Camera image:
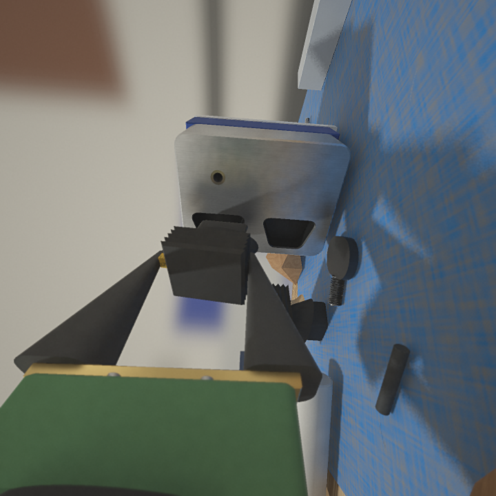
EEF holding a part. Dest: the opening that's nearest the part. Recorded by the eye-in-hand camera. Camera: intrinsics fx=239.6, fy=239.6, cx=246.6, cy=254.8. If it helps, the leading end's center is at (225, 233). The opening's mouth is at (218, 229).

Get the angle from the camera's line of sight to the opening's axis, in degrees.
31°

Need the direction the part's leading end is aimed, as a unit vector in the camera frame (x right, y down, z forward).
[0.17, -0.57, 0.80]

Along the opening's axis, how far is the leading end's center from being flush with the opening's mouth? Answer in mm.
6.6 mm

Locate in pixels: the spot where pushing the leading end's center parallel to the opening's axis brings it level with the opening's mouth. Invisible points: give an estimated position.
(226, 229)

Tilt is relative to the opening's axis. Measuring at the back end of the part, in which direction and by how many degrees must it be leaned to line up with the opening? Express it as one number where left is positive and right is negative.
-8°

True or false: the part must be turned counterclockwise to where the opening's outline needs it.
False

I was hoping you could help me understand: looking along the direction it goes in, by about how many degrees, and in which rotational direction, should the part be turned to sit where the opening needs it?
3° clockwise
